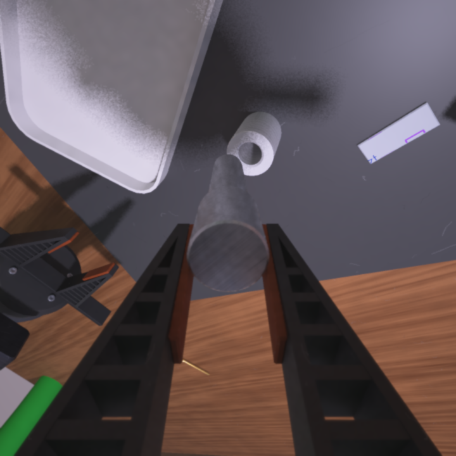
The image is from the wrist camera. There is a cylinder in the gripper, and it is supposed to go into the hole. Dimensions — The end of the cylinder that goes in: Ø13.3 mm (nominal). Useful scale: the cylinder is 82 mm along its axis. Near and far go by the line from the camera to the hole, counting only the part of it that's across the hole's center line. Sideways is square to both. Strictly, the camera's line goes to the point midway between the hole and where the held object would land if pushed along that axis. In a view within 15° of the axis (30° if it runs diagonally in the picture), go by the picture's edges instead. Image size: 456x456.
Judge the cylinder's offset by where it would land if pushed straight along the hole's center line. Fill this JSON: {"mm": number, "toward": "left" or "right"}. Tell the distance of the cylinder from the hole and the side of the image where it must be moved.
{"mm": 6, "toward": "right"}
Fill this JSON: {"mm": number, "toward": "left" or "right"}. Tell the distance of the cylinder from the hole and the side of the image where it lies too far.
{"mm": 6, "toward": "left"}
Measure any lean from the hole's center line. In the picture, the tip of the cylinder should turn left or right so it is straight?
right
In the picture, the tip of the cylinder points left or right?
left
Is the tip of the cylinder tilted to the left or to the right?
The tip is tilted to the left.
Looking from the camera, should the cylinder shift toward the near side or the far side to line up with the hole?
Far side
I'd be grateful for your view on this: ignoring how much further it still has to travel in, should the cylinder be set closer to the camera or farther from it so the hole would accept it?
farther
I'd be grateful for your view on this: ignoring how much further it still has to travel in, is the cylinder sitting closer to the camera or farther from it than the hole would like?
closer
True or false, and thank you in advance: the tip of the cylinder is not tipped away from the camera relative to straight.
False
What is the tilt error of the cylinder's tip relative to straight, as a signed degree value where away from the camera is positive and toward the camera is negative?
+20°
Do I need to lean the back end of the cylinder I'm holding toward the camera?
No.
